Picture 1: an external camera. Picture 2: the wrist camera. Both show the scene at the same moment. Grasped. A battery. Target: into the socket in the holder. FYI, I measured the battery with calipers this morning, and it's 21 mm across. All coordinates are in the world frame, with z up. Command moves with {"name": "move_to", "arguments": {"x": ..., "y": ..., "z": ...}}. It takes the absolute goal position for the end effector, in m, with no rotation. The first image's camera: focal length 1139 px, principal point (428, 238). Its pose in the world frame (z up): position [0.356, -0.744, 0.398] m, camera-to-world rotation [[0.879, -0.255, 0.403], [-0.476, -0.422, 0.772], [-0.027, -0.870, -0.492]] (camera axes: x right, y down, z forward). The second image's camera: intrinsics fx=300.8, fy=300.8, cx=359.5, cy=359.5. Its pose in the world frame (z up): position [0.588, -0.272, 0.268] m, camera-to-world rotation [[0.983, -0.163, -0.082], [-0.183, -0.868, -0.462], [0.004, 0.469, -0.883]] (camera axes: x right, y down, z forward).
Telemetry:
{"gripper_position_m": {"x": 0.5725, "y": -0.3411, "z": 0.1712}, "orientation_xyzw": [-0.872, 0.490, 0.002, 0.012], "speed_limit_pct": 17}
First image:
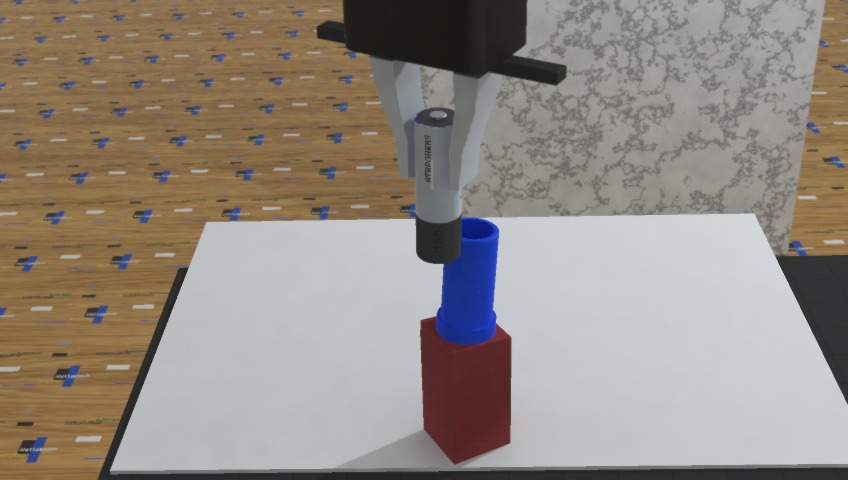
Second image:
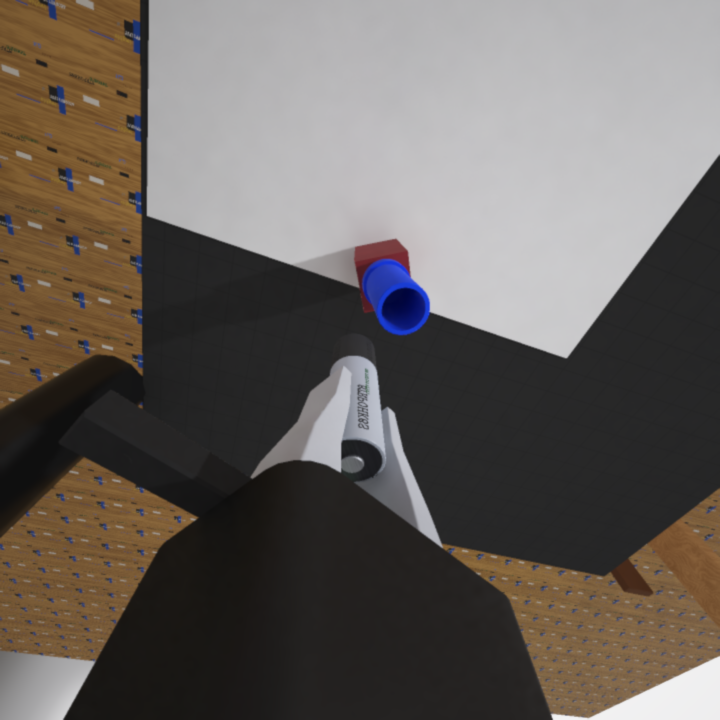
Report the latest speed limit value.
17%
